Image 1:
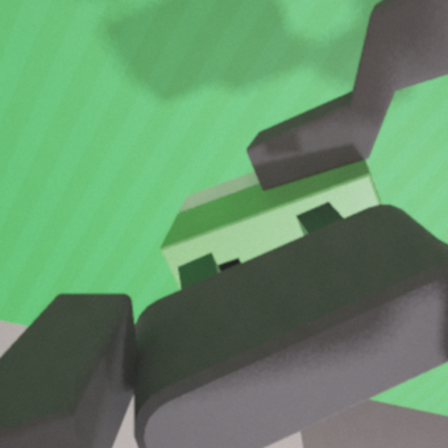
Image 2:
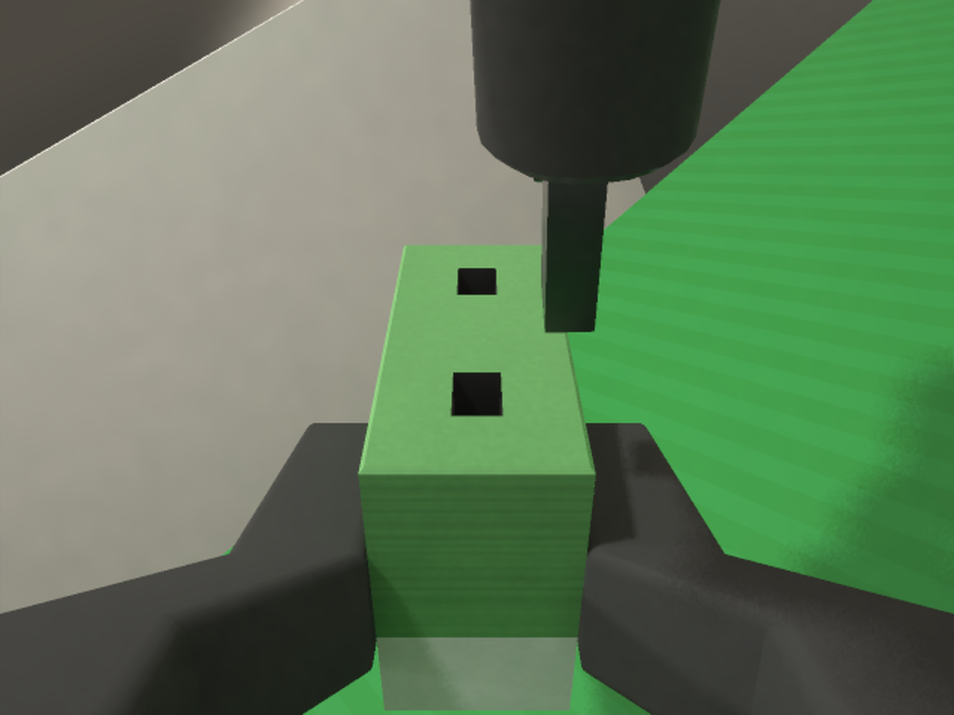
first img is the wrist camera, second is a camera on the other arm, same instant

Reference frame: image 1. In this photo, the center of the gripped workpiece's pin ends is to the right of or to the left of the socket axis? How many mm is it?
4.3 mm left
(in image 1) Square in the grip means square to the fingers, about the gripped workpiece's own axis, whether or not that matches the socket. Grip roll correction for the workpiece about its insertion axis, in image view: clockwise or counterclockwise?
clockwise
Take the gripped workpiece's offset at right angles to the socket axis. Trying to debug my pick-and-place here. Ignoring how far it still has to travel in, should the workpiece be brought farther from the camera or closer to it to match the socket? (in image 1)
Farther
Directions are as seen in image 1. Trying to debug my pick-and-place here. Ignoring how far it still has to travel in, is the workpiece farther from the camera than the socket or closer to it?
Closer
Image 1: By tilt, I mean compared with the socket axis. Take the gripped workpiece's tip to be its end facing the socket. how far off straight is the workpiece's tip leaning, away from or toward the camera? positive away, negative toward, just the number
+4.1°
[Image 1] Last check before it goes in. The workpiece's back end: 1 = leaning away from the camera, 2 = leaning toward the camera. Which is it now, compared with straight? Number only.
2
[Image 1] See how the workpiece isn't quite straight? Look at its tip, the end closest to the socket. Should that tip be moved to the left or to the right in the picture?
Right
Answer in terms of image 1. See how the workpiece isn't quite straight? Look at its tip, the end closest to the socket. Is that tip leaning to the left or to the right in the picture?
Left
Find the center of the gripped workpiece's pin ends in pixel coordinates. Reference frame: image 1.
(257,242)
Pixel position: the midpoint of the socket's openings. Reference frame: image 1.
(279,254)
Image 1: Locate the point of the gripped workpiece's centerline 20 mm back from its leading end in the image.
(280,290)
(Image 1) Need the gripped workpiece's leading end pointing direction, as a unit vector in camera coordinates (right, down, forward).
[-0.23, -0.32, 0.92]
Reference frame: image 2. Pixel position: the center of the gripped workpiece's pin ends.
(558,231)
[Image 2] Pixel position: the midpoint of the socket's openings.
(476,330)
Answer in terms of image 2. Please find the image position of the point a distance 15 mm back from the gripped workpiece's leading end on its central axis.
(563,78)
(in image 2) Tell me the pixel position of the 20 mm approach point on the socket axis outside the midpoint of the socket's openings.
(476,129)
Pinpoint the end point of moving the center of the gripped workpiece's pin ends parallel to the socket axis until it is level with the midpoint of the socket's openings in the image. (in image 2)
(552,326)
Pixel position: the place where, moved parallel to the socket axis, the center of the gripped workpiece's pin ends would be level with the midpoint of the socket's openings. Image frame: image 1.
(261,220)
